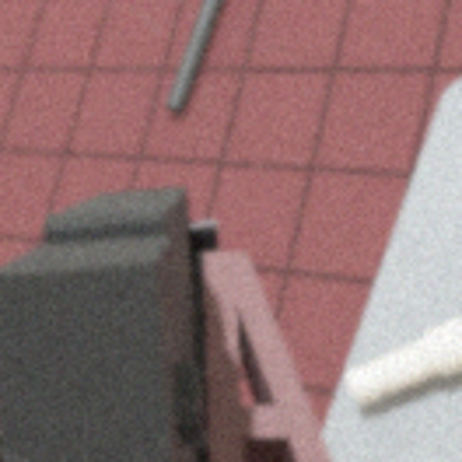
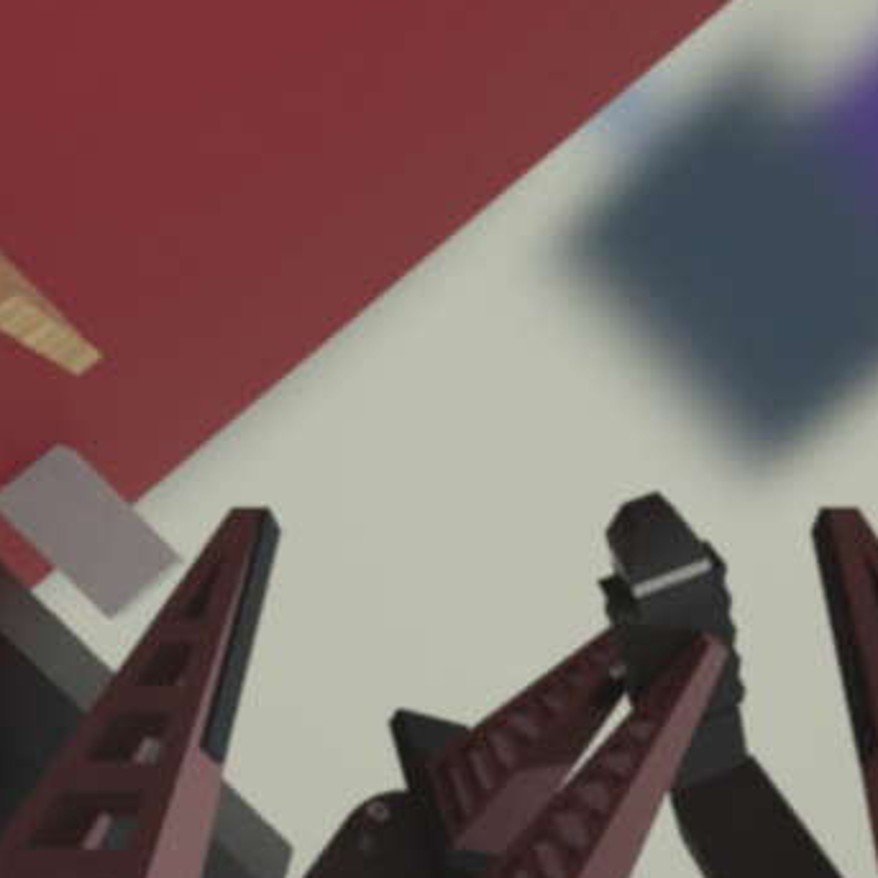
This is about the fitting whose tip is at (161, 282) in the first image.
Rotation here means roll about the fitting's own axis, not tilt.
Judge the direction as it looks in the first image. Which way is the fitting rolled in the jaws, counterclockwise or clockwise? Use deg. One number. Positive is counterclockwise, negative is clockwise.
+5
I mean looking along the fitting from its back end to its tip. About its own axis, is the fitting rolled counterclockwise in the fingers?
Yes
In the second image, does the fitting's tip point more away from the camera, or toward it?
Toward
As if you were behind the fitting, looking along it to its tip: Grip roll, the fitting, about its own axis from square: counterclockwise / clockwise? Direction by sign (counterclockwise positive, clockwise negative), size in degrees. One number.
+5
